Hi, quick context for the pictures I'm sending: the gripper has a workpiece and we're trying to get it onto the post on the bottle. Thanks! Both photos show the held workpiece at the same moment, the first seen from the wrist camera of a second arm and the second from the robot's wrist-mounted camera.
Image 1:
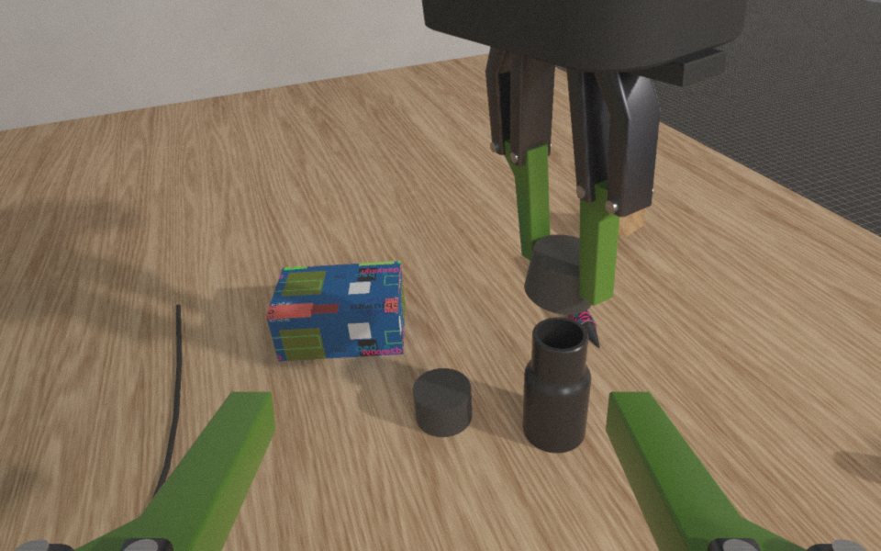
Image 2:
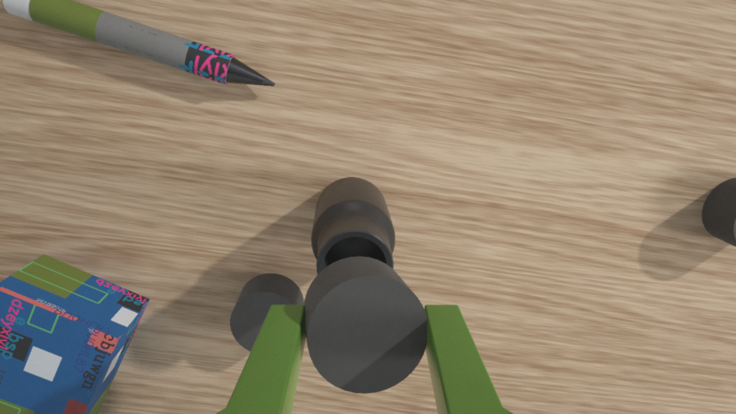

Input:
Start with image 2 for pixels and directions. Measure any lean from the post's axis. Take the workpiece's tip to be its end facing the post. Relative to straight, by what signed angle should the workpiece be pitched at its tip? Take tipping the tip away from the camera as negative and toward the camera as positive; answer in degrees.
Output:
+8°

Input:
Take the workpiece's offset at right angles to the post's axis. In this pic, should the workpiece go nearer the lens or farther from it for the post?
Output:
Nearer

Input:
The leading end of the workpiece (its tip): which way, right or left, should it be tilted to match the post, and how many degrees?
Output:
Right, 7°

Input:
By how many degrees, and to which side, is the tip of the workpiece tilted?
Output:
7° to the left

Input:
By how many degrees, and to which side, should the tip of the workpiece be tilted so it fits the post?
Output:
7° to the right
